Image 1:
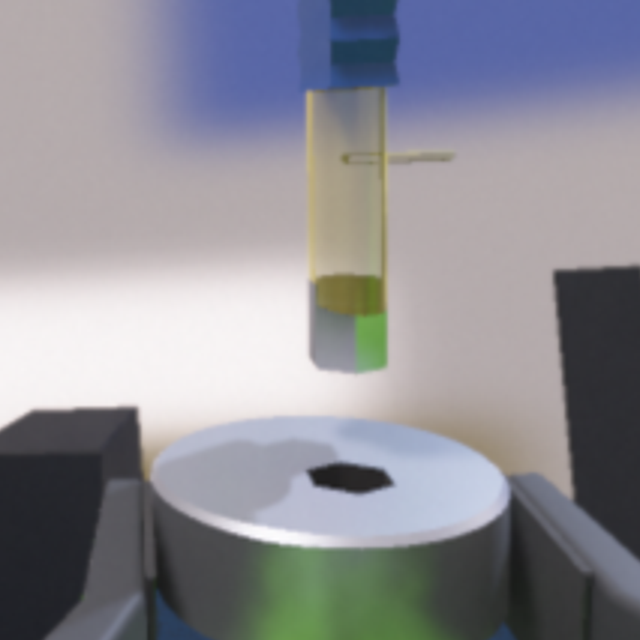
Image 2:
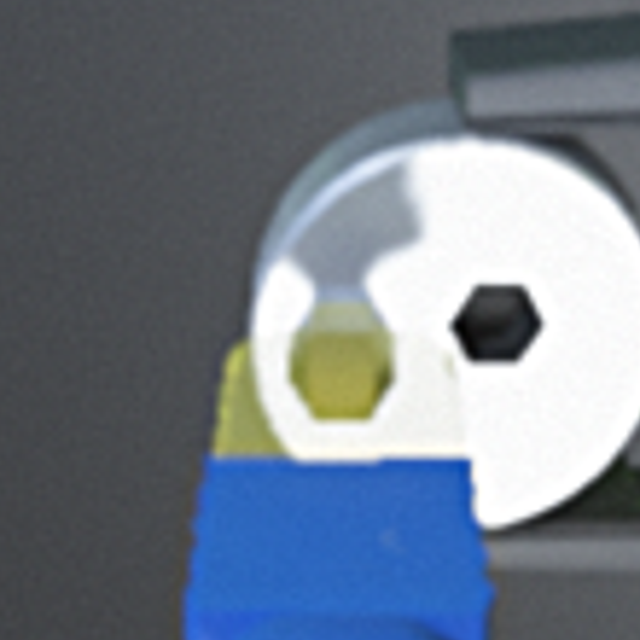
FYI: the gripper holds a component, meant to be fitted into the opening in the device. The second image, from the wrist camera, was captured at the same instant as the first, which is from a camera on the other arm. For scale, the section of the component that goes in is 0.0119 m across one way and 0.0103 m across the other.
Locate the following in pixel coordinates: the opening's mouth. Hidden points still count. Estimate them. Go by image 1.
(349,477)

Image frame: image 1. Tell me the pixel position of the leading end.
(347,364)

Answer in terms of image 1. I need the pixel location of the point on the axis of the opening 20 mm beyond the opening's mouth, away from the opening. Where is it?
(348,331)

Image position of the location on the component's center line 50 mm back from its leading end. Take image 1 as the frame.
(344,26)

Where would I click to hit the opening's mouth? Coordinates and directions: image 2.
(496,325)

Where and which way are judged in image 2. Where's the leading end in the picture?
(342,331)

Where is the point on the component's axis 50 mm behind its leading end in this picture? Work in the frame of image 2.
(339,546)

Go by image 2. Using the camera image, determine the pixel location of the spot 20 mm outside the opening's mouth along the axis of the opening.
(508,397)

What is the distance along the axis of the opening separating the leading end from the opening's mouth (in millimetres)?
10.8 mm

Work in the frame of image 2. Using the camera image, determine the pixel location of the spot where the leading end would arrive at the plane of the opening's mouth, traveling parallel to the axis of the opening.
(342,295)

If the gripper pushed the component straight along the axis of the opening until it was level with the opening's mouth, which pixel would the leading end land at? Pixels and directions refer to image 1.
(348,434)

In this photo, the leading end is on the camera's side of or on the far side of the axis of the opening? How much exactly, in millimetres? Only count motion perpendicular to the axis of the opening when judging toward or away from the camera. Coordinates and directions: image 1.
far side, 17.9 mm

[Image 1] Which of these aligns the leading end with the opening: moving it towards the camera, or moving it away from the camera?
towards

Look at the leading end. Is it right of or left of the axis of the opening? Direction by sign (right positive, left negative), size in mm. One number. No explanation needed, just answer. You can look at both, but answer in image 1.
-0.2

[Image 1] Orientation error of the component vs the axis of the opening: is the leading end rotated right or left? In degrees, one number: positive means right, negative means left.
0

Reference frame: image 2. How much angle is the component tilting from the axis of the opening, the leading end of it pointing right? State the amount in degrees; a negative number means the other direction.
0

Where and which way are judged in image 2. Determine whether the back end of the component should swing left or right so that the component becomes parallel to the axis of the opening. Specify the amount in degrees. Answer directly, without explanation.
0°
